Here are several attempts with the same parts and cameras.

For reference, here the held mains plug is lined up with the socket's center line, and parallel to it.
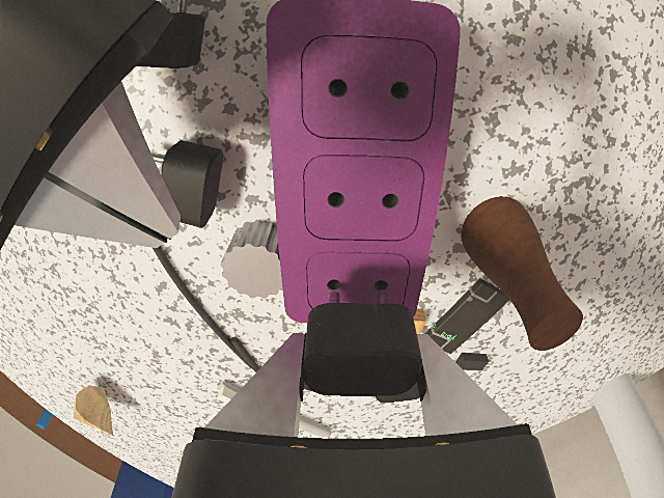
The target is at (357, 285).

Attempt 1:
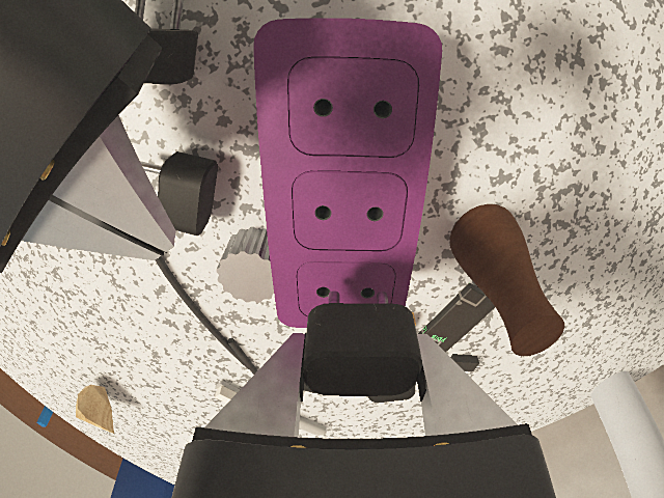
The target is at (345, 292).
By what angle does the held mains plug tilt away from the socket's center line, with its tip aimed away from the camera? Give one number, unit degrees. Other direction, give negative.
0
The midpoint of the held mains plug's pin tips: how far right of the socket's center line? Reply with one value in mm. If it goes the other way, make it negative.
5
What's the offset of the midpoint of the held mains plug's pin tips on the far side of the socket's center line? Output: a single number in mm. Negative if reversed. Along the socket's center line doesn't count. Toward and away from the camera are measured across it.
-7
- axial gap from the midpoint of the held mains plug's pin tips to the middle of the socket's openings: 9 mm

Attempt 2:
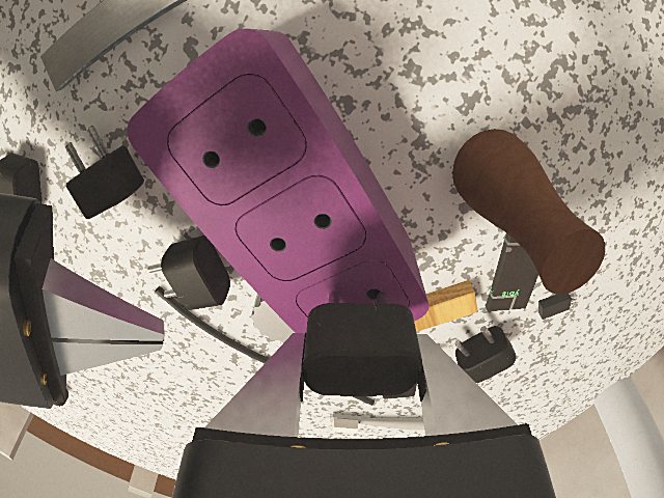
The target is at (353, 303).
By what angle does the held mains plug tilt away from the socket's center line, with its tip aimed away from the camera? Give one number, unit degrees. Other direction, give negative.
0
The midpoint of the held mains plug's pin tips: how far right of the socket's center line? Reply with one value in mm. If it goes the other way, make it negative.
2
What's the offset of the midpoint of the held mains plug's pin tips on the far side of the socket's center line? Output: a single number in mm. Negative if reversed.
-5
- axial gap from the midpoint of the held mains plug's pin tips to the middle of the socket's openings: 0 mm

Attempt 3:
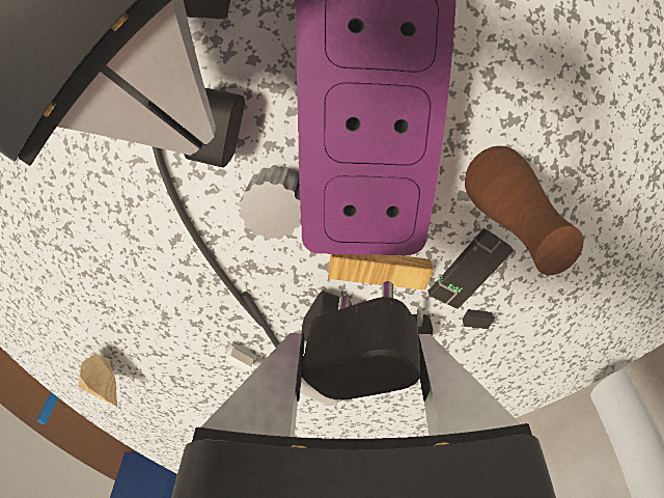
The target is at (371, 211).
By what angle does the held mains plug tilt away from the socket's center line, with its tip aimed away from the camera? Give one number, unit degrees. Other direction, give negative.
-4
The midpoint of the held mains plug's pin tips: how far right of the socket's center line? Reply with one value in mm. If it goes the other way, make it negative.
-6
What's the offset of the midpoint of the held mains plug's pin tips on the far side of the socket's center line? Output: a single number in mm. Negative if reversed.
18
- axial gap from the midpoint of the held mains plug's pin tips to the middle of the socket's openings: 31 mm
